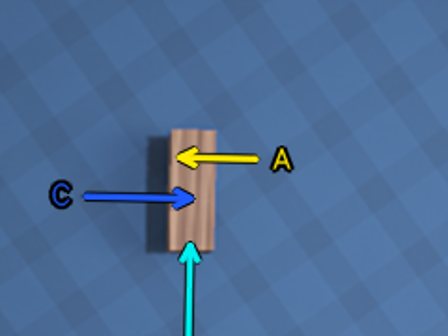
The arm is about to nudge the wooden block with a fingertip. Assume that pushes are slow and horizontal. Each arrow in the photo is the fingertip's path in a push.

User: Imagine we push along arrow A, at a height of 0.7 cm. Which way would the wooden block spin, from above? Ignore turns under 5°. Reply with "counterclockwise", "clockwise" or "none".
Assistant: counterclockwise
